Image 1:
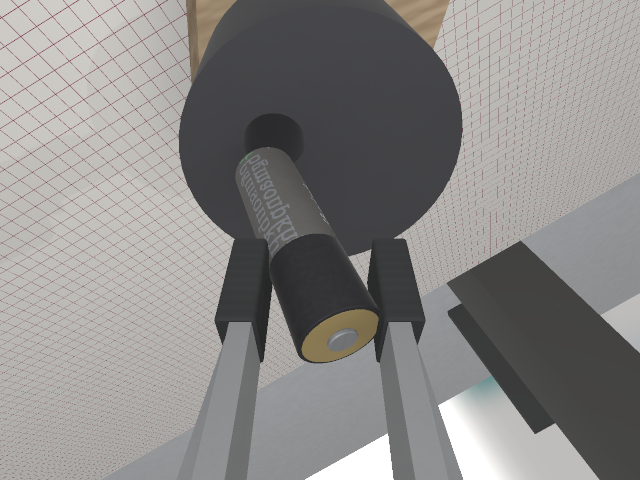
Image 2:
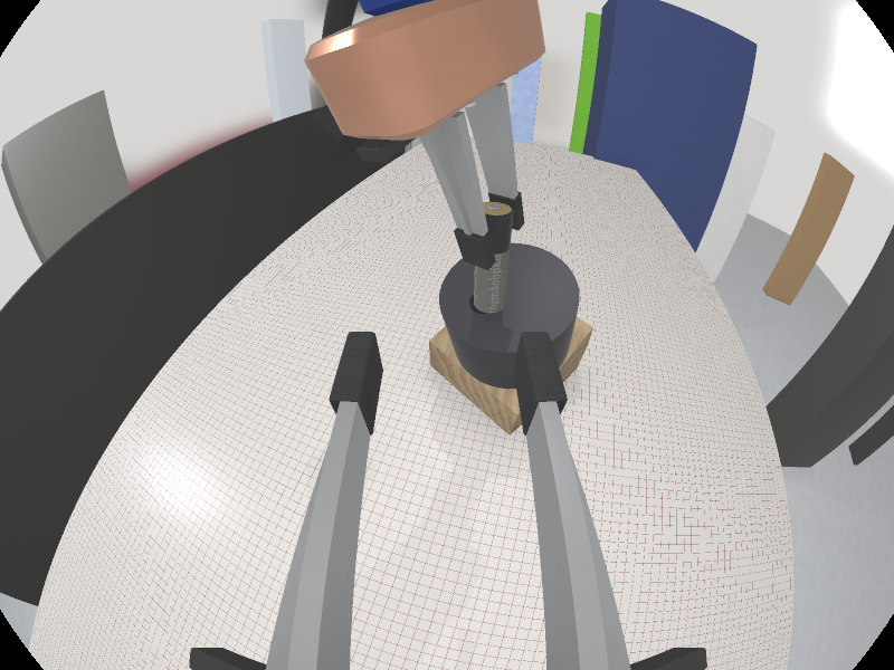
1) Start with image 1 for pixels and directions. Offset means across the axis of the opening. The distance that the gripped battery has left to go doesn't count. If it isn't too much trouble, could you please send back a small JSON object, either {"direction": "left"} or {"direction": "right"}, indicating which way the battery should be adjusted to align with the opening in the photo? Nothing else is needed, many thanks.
{"direction": "right"}

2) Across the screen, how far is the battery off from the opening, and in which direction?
3.2 mm to the left

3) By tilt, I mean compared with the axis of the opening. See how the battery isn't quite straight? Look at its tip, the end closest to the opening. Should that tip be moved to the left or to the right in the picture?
Right

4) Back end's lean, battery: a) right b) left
a

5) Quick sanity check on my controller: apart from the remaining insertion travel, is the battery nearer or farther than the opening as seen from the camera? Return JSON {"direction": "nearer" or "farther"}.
{"direction": "farther"}

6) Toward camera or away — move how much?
8.2 mm toward the camera.

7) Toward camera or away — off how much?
8.2 mm away from the camera.
